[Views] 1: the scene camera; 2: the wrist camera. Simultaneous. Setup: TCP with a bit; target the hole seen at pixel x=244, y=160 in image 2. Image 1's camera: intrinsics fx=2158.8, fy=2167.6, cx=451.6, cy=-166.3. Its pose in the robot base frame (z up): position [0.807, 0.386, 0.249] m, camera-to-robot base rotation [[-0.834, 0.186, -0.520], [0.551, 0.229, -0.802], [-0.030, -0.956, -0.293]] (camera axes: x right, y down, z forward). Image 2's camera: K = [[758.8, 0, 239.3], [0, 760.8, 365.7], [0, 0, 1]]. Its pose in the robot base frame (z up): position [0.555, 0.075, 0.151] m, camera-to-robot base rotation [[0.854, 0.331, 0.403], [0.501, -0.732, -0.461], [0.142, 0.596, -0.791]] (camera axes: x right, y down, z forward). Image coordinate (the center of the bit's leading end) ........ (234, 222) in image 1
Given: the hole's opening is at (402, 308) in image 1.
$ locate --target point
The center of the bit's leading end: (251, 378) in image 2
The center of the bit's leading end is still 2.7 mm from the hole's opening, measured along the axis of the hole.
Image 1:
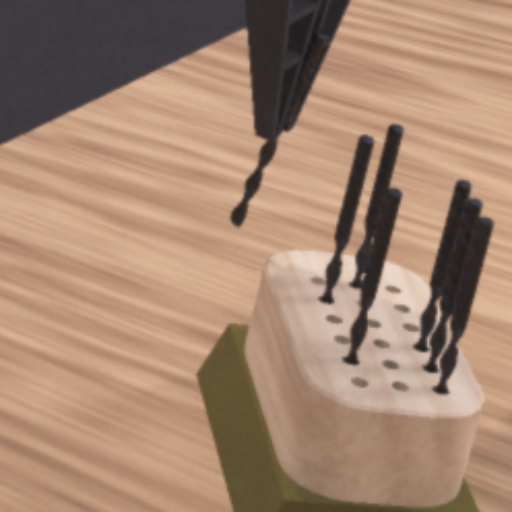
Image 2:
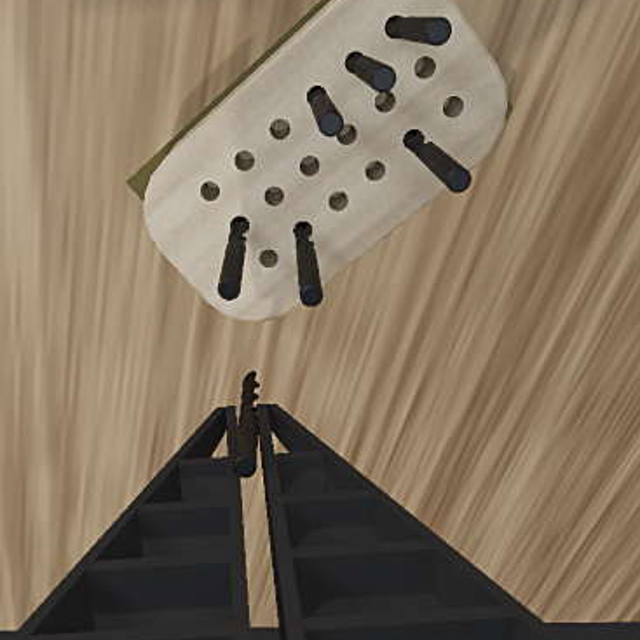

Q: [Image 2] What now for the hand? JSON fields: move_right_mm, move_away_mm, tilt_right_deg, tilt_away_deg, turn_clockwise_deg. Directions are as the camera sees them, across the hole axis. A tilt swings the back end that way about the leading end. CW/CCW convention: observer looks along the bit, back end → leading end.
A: {"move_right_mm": -5.6, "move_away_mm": -41.4, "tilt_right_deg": 1, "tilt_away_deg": 11, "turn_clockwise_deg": 0}
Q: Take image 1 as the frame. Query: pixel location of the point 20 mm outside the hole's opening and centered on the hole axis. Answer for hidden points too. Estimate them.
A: (424, 221)
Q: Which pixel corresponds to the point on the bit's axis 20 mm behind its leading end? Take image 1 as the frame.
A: (269, 146)
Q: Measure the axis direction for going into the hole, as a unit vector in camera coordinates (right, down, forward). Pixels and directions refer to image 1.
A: [-0.24, 0.95, 0.22]
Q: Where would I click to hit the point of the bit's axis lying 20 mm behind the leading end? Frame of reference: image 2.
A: (249, 407)
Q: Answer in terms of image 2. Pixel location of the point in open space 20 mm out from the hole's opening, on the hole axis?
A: (239, 183)
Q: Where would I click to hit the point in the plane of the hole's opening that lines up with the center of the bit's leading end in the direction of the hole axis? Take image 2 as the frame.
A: (251, 372)
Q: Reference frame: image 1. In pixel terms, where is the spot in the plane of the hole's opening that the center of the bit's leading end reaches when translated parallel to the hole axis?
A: (232, 234)
